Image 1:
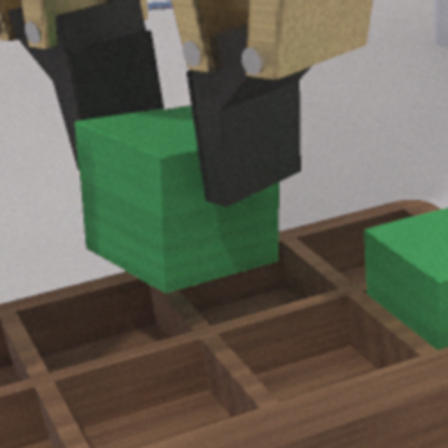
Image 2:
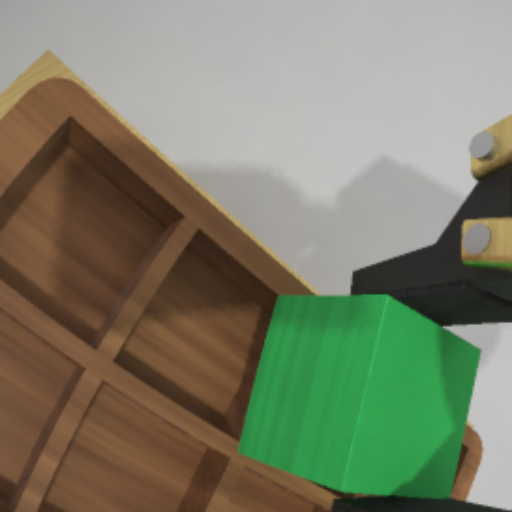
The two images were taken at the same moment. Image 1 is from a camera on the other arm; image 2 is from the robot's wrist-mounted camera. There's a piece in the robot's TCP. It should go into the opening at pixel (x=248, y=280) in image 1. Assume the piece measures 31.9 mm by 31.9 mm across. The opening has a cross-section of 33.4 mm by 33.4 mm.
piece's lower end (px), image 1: (182, 255)
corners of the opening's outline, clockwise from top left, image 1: (162, 272), (281, 241), (339, 288), (210, 326)
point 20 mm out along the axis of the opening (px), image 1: (239, 203)
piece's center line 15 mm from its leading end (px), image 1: (180, 192)
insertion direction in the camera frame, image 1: [0.06, 0.81, 0.59]
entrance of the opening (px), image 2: (333, 419)
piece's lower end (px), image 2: (313, 391)
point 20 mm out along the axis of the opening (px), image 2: (387, 428)
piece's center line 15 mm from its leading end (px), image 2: (363, 400)
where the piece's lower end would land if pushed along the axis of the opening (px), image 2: (287, 388)
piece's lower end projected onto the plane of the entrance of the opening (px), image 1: (188, 297)

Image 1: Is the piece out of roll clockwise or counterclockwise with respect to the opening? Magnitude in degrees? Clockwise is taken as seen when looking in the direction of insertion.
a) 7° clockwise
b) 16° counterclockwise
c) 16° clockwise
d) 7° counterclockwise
b

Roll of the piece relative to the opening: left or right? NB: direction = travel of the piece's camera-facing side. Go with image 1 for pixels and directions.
right

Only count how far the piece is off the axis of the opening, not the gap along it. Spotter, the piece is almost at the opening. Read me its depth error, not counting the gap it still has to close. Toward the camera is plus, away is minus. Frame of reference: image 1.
+5 mm

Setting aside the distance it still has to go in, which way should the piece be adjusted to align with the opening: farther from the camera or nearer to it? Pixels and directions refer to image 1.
Farther

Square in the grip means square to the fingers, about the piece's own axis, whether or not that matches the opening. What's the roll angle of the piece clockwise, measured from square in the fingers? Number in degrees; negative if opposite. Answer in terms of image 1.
8

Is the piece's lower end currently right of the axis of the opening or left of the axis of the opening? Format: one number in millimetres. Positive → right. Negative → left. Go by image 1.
-15

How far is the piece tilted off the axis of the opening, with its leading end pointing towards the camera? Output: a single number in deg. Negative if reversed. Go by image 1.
3

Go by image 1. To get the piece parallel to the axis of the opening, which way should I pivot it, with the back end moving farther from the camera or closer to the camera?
closer

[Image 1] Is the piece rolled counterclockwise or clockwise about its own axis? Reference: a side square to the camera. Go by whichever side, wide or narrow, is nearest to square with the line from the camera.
counterclockwise

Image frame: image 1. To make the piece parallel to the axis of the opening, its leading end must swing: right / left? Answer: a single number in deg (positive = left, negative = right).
-7
